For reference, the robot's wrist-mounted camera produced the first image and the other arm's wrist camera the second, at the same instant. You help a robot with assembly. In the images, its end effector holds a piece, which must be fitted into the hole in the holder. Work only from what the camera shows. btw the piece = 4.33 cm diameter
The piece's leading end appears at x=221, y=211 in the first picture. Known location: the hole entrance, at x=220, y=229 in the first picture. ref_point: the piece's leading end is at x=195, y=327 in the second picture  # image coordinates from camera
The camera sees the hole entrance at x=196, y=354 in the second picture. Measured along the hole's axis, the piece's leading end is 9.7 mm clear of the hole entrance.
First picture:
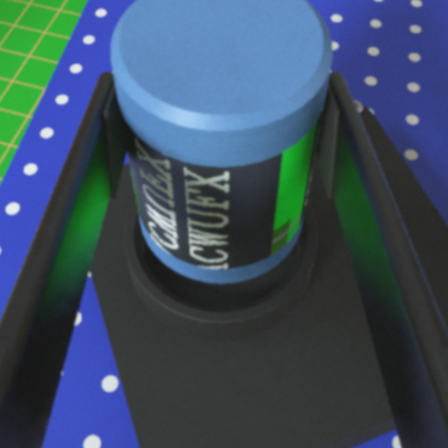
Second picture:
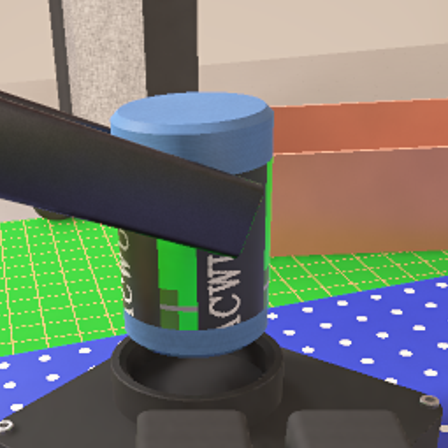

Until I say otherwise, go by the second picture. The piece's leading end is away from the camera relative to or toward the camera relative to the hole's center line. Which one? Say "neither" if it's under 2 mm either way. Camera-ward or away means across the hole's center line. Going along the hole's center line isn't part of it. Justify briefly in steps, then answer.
The second picture: bottom at x=195, y=327, hole at x=196, y=354
The first picture: bottom at x=221, y=211, hole at x=220, y=229
Let g be the gap along the axis, d the offset away from the second picture's camera, and s the offset to the right in the second picture
s ≈ 0.0 mm
In the second picture it looks 8.4 mm out along the axis: 0.88 g + 0.48 d = 8.4
In the first picture it looks 0.2 mm across the axis (right is positive): -0.86 d + 0.51 s = 0.2
Solving: g = 9.7 mm, d = -0.2 mm
Answer: neither
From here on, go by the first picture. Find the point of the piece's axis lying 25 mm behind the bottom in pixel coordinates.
x=221, y=156
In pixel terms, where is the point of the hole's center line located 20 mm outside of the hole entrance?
x=220, y=189
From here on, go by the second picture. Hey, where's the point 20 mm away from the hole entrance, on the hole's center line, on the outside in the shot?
x=195, y=295
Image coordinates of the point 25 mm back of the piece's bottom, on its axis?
x=194, y=249
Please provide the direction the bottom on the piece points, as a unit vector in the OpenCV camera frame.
[0.06, 0.86, 0.51]
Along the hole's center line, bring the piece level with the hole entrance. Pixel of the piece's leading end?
x=196, y=355
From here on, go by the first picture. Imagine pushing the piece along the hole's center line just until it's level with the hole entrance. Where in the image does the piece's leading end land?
x=221, y=229
